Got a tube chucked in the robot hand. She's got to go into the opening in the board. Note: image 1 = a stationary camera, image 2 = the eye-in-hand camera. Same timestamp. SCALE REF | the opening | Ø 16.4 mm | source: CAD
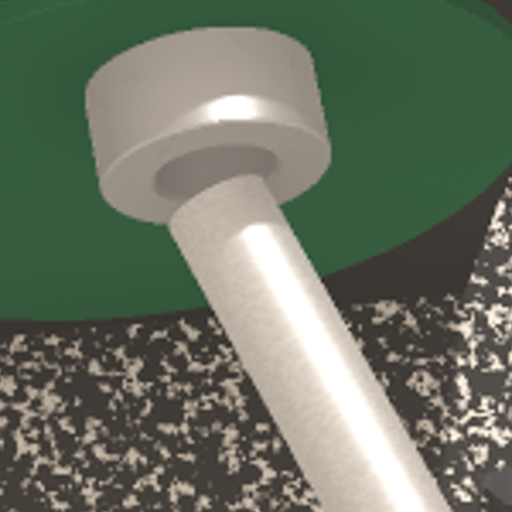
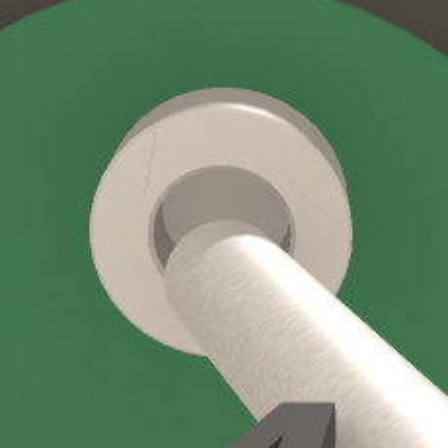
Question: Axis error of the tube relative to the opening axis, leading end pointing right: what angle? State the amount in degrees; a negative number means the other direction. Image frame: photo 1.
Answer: -17

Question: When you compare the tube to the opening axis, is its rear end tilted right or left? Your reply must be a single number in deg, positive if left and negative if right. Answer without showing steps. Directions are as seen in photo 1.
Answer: -17

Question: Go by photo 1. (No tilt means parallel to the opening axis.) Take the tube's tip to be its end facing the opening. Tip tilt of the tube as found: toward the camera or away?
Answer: As found, the tip is tilted 4° toward the camera.

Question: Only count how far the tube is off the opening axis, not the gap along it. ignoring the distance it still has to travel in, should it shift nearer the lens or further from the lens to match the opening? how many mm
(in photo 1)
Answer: nearer the lens, 4.3 mm
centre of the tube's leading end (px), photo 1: [216, 204]
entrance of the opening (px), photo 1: [216, 174]
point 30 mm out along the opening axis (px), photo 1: [256, 380]
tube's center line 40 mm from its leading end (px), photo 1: [359, 460]
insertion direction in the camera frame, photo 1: [-0.09, -0.84, 0.54]
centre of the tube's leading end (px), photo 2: [223, 277]
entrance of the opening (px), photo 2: [222, 236]
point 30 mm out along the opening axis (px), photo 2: [208, 317]
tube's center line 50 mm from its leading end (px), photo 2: [372, 437]
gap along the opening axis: 2.4 mm
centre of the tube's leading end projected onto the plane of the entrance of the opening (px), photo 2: [224, 271]
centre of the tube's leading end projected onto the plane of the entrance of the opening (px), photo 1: [212, 188]

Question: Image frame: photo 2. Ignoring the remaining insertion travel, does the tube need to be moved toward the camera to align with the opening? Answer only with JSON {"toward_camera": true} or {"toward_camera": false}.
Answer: {"toward_camera": true}
